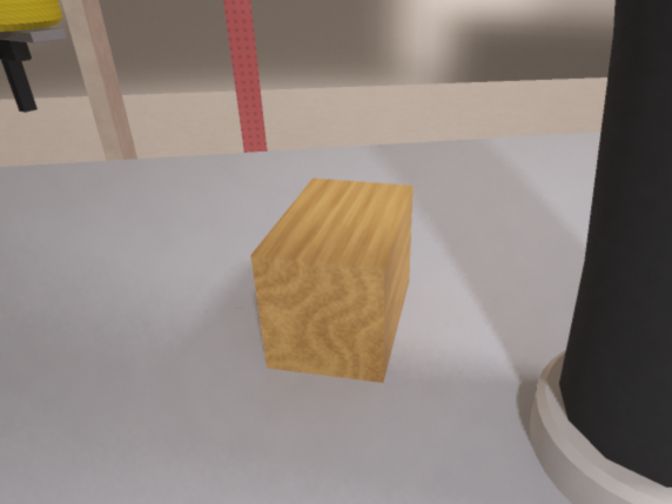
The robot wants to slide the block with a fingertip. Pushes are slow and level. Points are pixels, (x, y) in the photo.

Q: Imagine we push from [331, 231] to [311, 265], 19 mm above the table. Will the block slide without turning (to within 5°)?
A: No.

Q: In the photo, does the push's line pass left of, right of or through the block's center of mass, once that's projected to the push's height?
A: Left of it

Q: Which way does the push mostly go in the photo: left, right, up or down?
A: down
